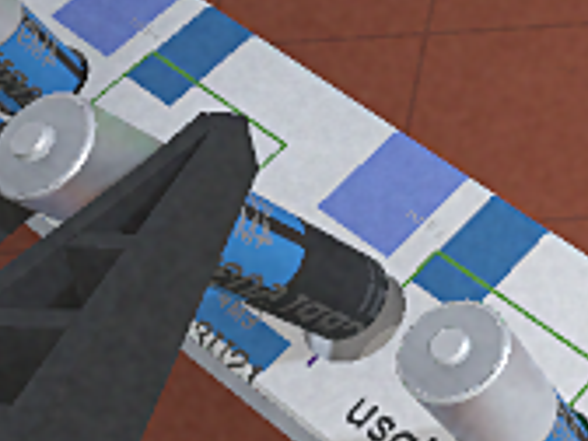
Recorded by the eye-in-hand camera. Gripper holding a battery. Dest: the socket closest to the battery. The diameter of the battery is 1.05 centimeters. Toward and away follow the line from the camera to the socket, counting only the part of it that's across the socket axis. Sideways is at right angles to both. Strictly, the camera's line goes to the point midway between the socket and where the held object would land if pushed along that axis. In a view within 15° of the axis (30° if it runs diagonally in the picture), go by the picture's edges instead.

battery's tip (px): (349, 298)
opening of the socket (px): (354, 315)
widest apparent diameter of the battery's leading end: 91 px
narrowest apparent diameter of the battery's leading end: 68 px
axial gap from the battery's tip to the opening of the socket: 3.9 mm
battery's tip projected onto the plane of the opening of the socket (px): (362, 312)

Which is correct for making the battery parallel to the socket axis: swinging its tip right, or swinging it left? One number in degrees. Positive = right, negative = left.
-13

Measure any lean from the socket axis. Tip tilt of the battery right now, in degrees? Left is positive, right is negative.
-13°
